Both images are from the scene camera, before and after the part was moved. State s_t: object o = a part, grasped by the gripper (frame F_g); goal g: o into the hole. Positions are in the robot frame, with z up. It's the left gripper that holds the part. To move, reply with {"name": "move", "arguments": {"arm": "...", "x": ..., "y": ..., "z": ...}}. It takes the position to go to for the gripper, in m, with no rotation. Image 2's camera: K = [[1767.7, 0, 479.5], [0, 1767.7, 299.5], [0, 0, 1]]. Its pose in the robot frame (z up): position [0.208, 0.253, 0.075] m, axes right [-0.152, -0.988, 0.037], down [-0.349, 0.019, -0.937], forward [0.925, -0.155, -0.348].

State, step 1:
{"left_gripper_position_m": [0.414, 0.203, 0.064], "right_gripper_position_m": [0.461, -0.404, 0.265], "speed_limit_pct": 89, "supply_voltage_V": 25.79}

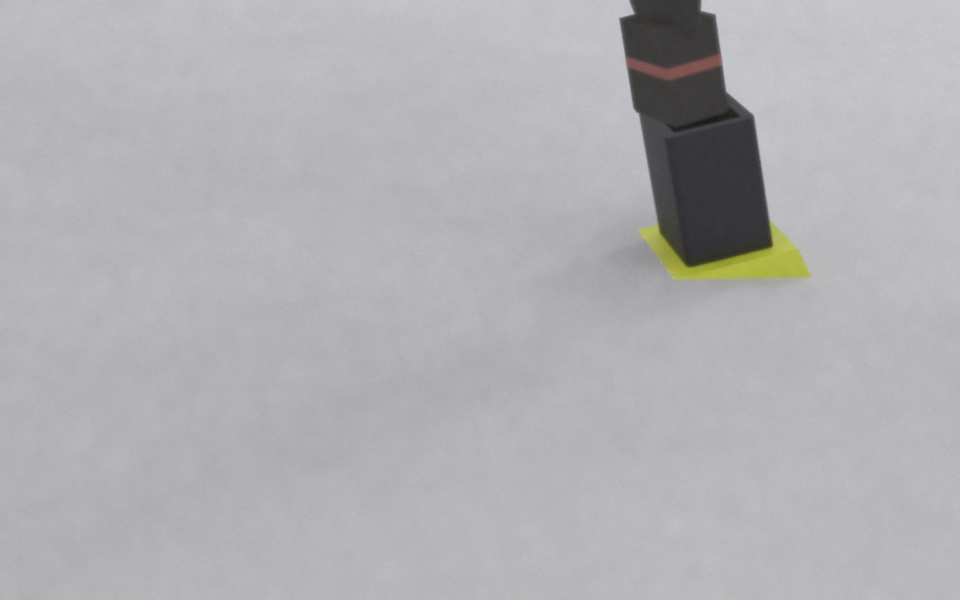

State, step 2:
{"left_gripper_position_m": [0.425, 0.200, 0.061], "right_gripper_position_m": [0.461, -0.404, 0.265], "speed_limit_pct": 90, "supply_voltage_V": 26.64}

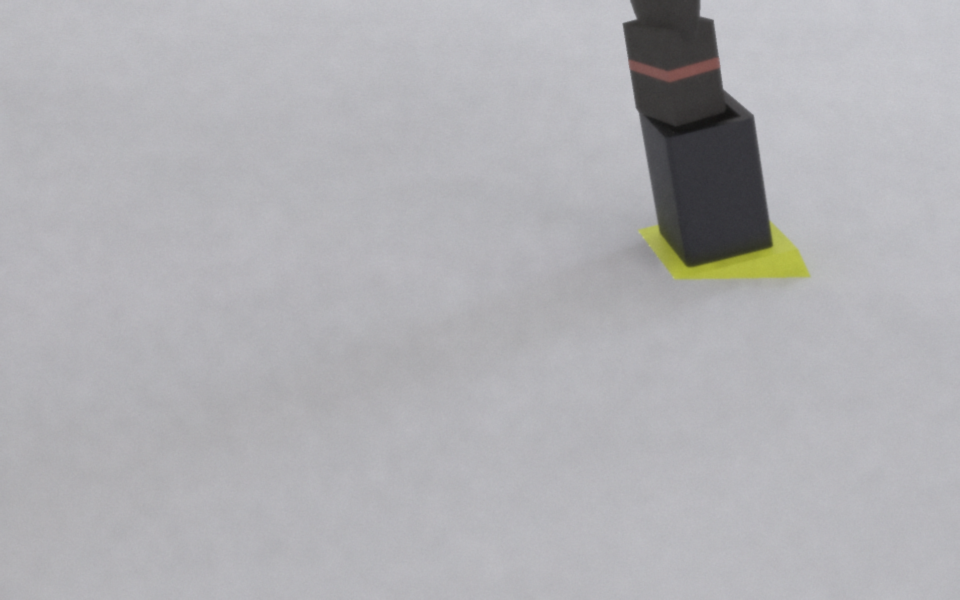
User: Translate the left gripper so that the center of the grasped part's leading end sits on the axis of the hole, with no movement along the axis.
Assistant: {"name": "move", "arguments": {"arm": "left", "x": 0.425, "y": 0.198, "z": 0.061}}
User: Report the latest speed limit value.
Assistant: 90%
